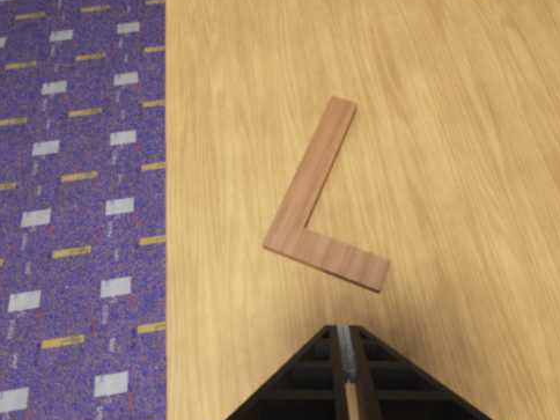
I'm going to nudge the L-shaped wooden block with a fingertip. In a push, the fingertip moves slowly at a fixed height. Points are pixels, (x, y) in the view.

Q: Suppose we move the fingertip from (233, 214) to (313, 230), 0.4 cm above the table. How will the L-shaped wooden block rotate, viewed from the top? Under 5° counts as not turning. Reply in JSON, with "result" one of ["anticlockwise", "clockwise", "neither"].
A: {"result": "anticlockwise"}

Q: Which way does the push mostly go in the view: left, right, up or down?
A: right
